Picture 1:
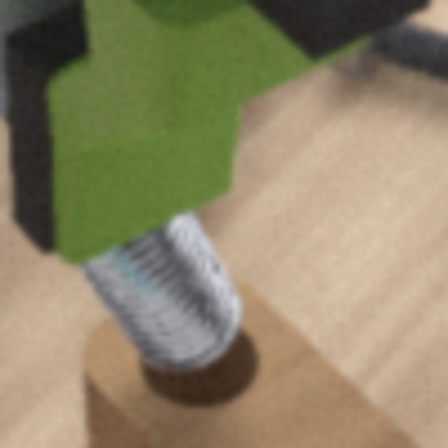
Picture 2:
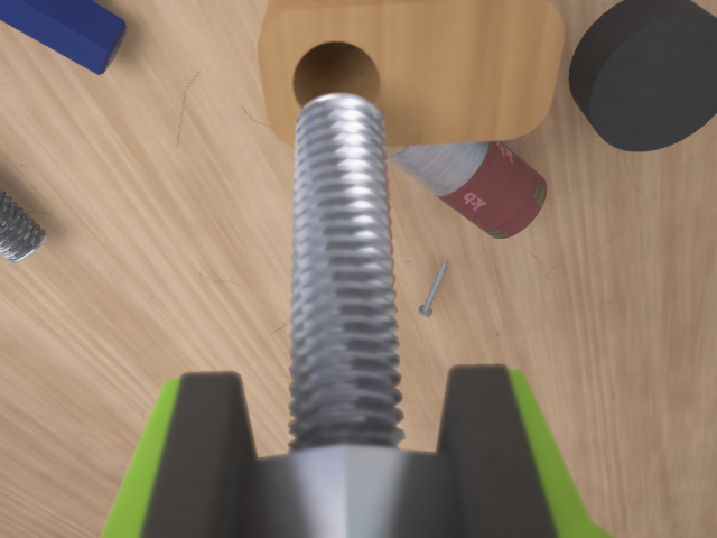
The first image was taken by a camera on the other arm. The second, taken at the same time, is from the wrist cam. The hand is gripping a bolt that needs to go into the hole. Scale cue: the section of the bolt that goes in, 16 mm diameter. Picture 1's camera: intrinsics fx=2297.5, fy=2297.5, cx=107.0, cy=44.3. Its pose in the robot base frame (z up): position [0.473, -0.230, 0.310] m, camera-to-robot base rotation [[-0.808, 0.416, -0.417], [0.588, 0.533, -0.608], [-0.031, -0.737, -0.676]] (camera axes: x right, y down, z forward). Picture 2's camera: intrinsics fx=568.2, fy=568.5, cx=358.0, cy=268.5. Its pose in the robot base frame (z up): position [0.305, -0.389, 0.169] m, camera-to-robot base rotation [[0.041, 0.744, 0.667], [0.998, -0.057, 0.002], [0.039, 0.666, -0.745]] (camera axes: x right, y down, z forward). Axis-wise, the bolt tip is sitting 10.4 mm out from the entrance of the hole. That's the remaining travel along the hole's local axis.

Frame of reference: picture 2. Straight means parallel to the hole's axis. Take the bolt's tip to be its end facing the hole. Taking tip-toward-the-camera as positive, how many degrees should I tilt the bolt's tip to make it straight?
-20 degrees
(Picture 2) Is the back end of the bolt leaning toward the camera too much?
No
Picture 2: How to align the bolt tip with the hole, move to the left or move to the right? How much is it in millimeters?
0.4 mm left
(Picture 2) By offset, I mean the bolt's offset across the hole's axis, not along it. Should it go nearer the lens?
Yes
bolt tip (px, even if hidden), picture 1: (185, 320)
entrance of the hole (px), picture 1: (199, 360)
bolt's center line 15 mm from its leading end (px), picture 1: (151, 265)
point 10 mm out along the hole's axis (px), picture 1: (198, 312)
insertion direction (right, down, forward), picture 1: [0.03, 0.74, 0.68]
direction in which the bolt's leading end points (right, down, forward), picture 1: [0.32, 0.56, 0.77]
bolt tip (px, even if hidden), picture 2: (339, 123)
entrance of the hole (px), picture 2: (336, 85)
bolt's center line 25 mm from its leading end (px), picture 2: (342, 245)
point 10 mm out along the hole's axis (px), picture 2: (337, 109)
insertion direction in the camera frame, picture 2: [-0.04, -0.67, 0.74]
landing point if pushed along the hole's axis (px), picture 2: (339, 97)
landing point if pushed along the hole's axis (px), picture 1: (186, 370)
